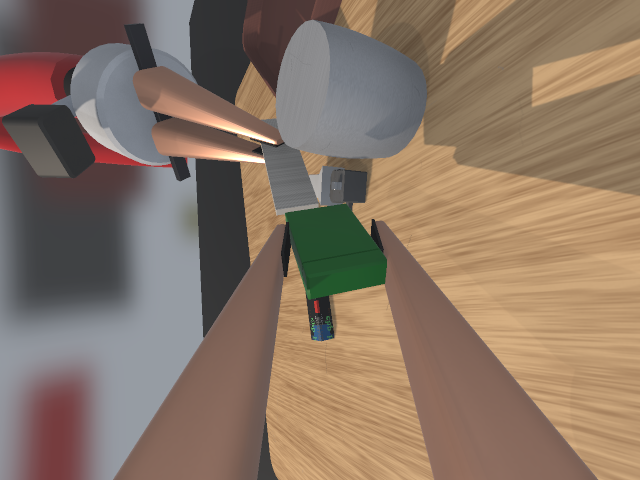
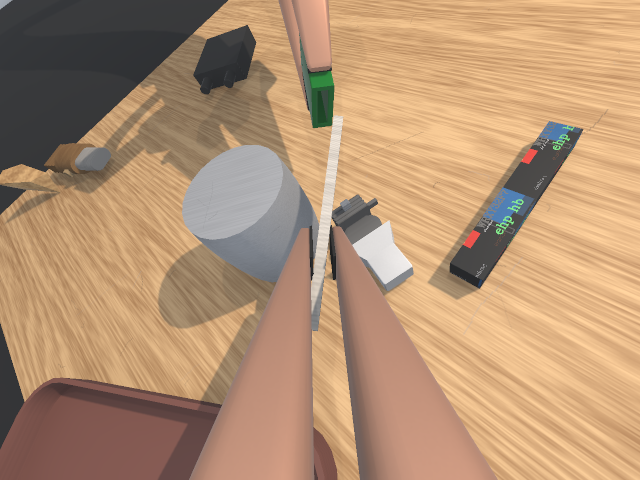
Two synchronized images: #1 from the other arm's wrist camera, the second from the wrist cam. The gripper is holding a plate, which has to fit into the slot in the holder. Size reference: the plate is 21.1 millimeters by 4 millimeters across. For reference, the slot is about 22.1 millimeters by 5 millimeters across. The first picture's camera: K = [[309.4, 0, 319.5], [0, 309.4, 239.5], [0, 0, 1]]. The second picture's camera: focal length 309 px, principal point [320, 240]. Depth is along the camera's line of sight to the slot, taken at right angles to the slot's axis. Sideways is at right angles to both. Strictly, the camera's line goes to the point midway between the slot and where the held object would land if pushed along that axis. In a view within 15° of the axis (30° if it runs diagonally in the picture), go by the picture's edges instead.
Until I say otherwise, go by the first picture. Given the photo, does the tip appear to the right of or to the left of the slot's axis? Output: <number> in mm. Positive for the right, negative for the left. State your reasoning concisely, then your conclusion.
Tip at [297, 209], slot at [317, 218]
Gap along the axis ≈ 17.9 mm
Pushed straight in, it lands at [305, 227]
Its miss has a component of 14.5 px to the left
Scale that way ≈ 2.28 px/mm
Offset = 14.5 / 2.28 = 6.4 mm
Answer: -6.4
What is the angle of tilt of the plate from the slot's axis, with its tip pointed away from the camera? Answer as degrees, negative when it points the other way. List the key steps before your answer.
Tip at [297, 209]
50 mm back along its center line: [281, 152]
If it were straight, that would be at [282, 173]
The difference has a component of 21.1 px nearer to the camera
At about 1.61 px/mm, that's 21.1 / 1.61 = 13.1 mm
Its tail end leans asin(13.1 / 50) = 15° that way, so its tip points further from the camera
Answer: 15
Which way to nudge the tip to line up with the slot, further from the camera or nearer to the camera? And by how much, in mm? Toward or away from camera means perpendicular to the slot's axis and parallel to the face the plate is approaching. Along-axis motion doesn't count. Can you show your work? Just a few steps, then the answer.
The first picture: tip at [297, 209], slot at [317, 218]
The second picture: tip at [337, 131], slot at [322, 108]
Let g be the gap along the axis, d the offset away from the first picture's camera, and s the offset to the right in the first picture
s ≈ -6.4 mm
In the first picture it looks 8.1 mm out along the axis: 0.52 g - 0.85 d - 0.04 s = 8.1
In the second picture it looks 10.6 mm out along the axis: 0.77 g + 0.29 d + 0.57 s = 10.6
Solving: g = 17.9 mm, d = 1.7 mm
Answer: 1.7 mm nearer
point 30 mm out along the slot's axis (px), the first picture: [303, 191]
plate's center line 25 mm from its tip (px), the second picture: [331, 180]
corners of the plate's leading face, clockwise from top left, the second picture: [333, 115], [343, 116], [340, 145], [331, 144]
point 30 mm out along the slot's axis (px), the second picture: [333, 162]
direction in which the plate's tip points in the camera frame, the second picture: [0.12, -0.95, 0.29]
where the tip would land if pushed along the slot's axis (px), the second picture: [330, 99]
